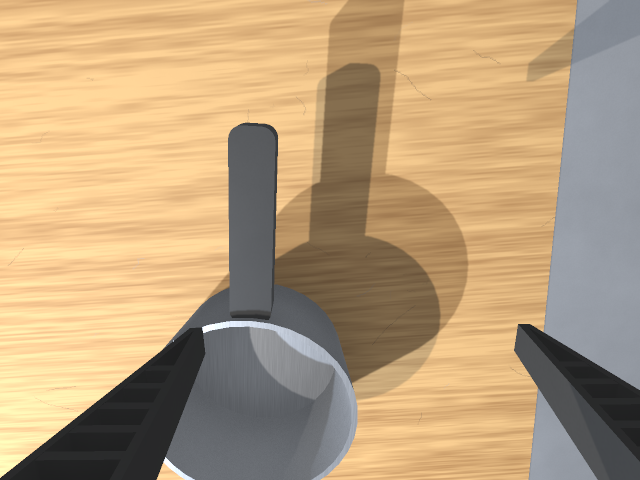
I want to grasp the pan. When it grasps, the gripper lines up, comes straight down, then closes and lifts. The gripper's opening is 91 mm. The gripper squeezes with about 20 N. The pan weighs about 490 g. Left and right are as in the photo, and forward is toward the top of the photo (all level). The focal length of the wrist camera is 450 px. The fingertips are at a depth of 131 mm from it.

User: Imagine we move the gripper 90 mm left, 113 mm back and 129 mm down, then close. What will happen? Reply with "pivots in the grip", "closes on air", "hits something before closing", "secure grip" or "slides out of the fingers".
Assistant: secure grip
